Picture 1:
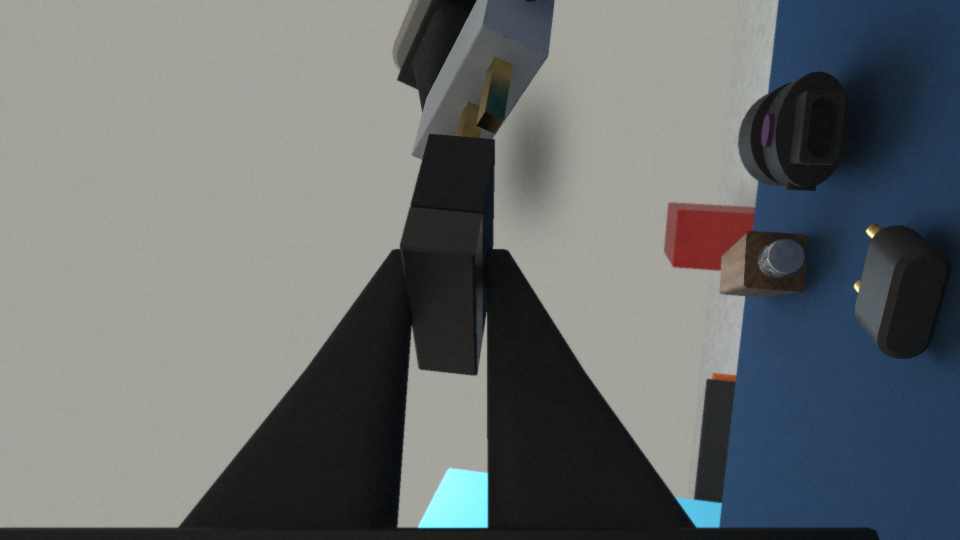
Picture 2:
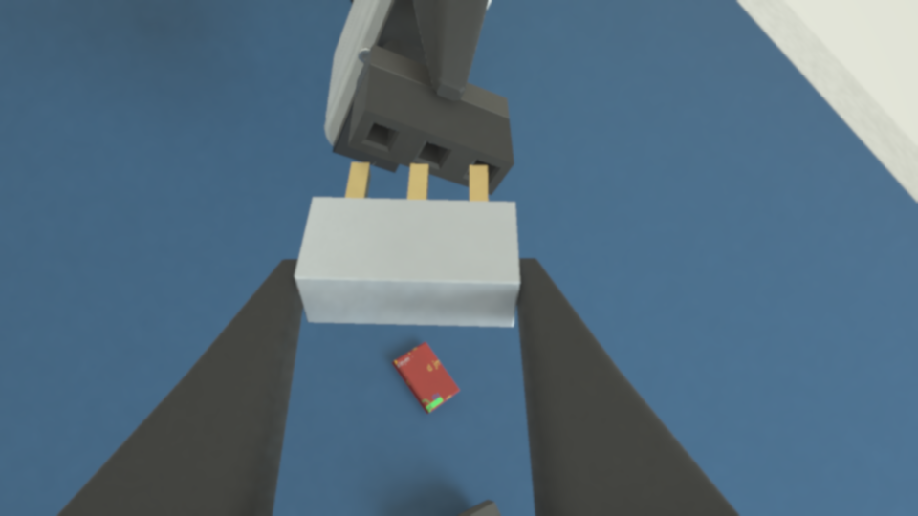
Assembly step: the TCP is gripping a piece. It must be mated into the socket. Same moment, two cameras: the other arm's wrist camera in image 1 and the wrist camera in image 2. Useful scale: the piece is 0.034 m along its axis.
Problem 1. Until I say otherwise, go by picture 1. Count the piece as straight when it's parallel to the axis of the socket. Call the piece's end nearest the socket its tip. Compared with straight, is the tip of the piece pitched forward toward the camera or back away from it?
The tip is pitched back away from the camera.
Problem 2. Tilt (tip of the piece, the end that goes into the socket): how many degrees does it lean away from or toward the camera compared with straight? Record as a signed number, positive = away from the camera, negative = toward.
2°
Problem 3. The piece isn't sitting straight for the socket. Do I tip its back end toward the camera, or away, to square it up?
Away
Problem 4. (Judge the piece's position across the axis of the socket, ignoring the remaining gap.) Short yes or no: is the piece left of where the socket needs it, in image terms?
Yes
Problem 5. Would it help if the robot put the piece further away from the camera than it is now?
Yes
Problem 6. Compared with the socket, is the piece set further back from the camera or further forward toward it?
Further forward
